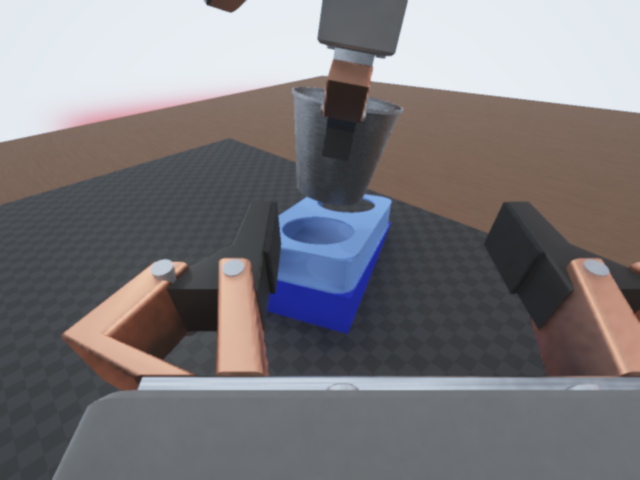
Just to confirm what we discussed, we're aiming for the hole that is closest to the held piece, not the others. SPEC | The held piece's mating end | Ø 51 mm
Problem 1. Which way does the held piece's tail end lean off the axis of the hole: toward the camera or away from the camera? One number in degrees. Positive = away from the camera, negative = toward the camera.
-6
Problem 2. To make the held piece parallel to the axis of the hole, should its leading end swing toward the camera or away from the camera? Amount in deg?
Toward, 6°
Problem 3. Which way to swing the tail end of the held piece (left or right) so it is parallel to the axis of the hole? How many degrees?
Left, 7°
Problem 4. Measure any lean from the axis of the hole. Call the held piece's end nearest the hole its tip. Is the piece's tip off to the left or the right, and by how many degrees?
The left, 7°
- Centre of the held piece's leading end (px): (330, 190)
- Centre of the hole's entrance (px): (318, 229)
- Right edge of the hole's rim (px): (354, 230)
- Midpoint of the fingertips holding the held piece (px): (339, 143)
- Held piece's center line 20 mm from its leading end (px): (334, 165)
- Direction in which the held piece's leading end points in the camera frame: [-0.16, 0.85, 0.51]
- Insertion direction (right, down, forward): [-0.03, 0.91, 0.42]
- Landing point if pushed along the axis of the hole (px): (328, 231)
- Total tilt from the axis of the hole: 9°
